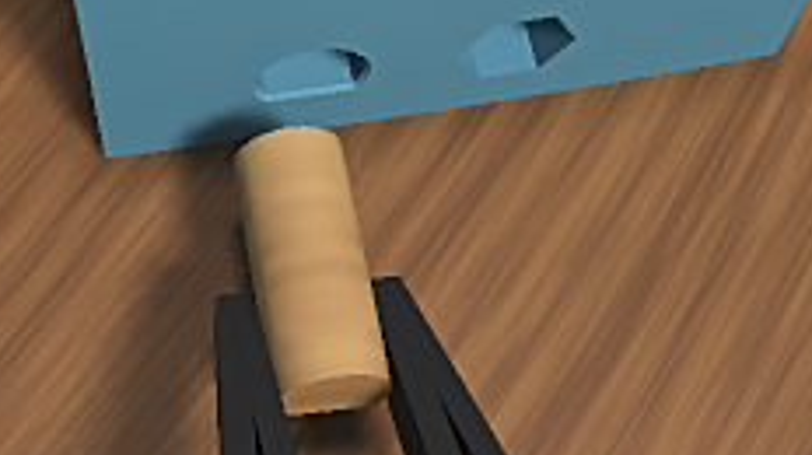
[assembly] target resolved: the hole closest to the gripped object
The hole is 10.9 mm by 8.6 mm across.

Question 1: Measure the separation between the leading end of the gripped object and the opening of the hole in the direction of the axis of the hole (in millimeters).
8
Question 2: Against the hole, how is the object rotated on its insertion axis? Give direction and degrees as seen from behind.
Clockwise 6°
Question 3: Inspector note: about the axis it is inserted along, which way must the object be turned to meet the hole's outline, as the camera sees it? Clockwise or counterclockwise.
counterclockwise
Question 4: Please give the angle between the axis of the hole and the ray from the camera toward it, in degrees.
64
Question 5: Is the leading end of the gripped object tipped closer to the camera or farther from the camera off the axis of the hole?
farther
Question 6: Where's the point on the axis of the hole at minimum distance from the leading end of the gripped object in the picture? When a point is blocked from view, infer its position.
[326, 151]
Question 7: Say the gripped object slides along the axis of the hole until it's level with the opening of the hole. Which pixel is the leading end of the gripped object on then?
[274, 83]
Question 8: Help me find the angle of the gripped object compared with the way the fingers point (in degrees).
21
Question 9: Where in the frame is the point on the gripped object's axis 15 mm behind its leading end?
[313, 294]
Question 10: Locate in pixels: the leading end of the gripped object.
[287, 156]
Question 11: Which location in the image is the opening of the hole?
[312, 79]
